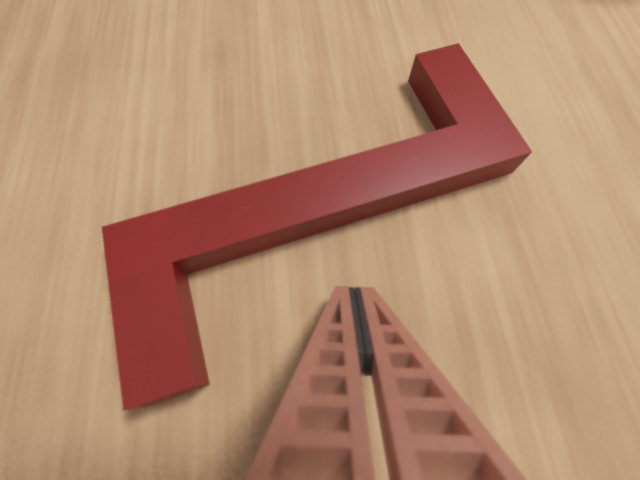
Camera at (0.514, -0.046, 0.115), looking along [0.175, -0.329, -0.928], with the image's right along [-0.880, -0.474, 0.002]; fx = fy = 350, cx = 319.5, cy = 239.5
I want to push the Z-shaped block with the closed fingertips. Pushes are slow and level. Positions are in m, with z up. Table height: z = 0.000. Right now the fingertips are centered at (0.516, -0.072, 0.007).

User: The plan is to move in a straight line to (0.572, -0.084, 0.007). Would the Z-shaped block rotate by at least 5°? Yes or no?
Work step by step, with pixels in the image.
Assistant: The push goes from (353, 296) to (225, 192).
In the image, it goes mostly left.
The center of mass is at (326, 197).
The push's line passes below the center of mass.
Pushing left, below the center of mass, turns it clockwise.
Answer: Yes
